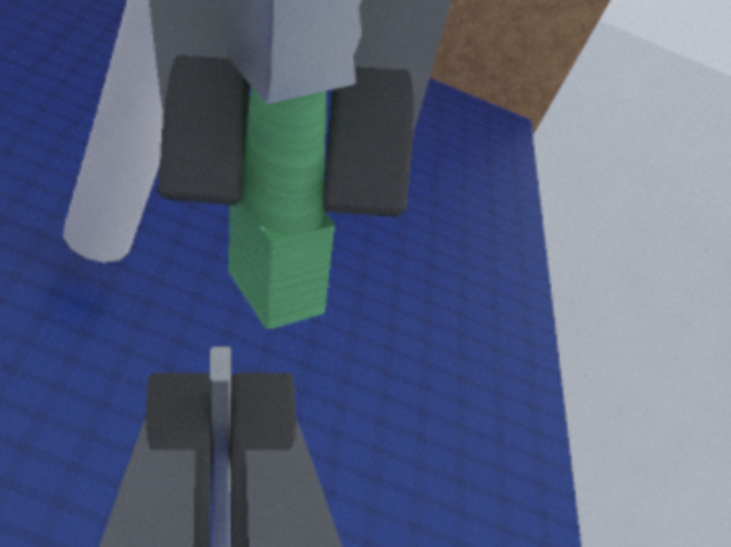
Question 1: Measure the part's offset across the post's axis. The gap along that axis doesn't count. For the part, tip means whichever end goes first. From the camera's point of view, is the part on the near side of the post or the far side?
The far side.

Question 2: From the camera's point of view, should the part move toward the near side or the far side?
Toward the near side.

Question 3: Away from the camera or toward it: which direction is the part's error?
Away from the camera.

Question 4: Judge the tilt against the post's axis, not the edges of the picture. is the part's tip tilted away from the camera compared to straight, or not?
yes

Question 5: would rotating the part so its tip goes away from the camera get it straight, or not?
no

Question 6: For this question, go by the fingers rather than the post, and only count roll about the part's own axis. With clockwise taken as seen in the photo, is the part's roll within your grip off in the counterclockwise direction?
Yes

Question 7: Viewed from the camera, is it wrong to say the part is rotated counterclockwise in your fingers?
No

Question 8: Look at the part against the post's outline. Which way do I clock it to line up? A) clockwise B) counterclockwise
A

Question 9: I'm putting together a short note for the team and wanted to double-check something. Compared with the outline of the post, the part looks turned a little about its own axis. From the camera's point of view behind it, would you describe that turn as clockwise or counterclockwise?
Counterclockwise

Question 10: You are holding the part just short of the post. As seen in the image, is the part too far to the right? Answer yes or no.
Yes

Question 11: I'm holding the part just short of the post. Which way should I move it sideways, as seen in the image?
Left.
